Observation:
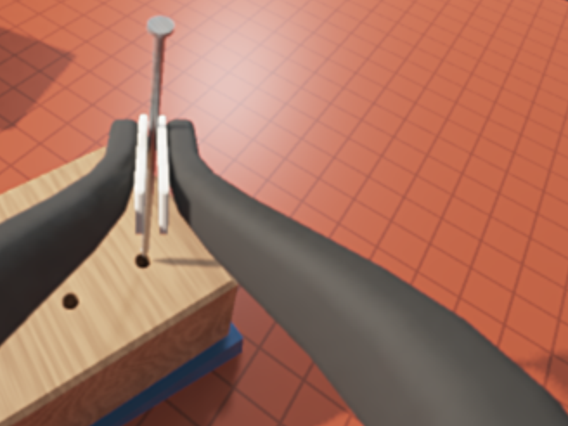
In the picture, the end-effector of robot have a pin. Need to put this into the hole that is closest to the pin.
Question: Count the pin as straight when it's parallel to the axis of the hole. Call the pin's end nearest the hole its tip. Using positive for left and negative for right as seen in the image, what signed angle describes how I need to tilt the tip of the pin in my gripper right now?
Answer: -2°

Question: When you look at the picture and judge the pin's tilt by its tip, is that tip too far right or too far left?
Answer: The tip is too far left.

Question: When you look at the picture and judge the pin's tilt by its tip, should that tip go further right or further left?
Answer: The tip should go further right.
